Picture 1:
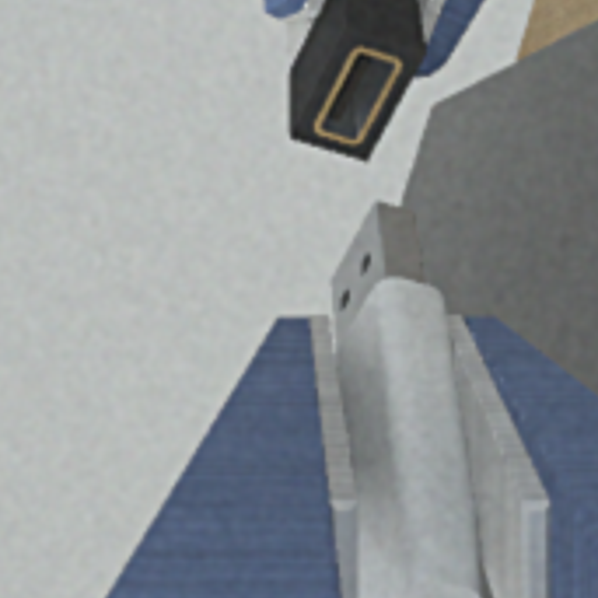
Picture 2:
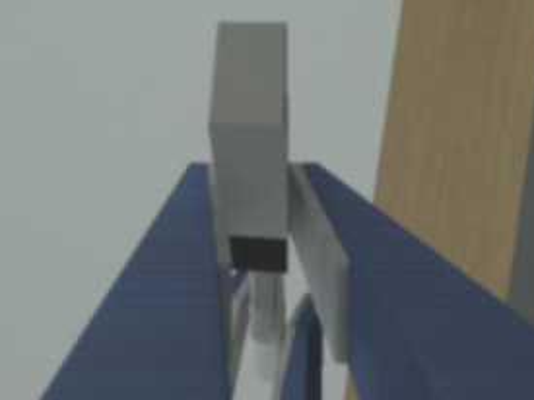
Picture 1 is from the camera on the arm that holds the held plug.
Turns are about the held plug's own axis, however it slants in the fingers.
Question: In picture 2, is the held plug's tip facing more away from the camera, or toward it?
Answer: Toward

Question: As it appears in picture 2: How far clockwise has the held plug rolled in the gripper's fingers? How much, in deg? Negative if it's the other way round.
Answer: -20.9

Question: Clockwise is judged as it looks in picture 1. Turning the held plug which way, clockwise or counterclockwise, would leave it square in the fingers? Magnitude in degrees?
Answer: Counterclockwise, 20.9°

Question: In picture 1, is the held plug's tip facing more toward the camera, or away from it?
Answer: Away

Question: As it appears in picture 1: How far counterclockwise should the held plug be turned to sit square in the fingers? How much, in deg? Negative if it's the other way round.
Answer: 20.9
